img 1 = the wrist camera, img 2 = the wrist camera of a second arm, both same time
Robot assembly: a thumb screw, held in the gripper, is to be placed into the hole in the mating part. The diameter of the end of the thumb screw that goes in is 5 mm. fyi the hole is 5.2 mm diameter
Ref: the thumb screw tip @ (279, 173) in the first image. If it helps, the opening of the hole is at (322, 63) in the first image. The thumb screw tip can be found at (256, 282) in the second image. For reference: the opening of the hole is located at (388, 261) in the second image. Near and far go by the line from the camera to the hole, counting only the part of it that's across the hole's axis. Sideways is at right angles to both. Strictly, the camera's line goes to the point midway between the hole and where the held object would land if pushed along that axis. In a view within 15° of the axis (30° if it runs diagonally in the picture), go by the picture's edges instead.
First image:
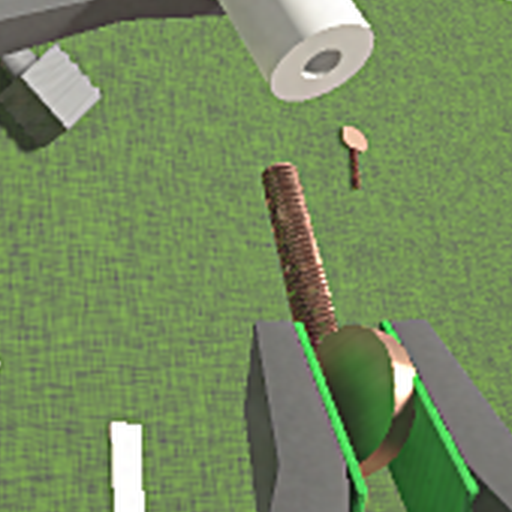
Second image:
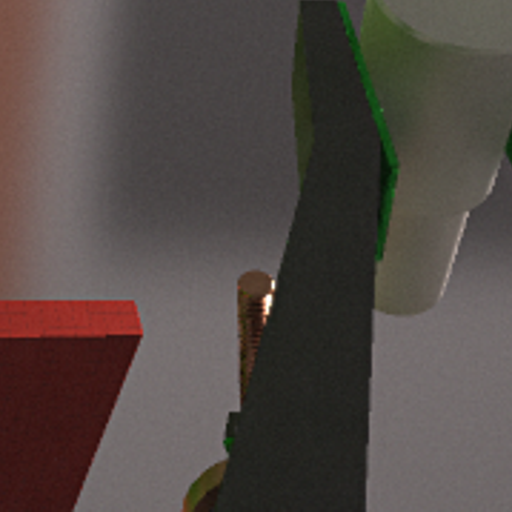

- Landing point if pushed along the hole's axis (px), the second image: (259, 260)

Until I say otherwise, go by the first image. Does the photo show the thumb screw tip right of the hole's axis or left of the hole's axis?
Left

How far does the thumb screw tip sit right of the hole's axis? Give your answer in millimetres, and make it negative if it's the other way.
-12

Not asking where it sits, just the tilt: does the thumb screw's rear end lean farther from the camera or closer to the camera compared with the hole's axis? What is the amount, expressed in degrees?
Closer, 16 deg

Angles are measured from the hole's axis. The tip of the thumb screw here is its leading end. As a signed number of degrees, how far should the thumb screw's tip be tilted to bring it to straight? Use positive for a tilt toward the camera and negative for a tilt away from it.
+16°

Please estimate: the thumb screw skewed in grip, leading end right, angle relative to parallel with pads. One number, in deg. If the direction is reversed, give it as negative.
0
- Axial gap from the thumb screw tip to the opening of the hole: 5 mm
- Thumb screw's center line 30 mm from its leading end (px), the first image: (326, 372)
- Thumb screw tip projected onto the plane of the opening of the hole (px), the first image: (264, 147)

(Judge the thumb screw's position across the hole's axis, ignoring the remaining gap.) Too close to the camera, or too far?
Too far.

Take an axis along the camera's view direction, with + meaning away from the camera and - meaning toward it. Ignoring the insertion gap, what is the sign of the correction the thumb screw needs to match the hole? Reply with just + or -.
-
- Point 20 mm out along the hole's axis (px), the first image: (405, 193)

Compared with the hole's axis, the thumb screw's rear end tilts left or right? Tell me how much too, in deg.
Left, 11 deg

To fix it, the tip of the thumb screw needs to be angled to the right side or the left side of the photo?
It needs to be angled to the left side.
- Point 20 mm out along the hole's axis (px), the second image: (366, 350)
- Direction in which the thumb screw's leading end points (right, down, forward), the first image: [-0.02, -0.73, 0.68]
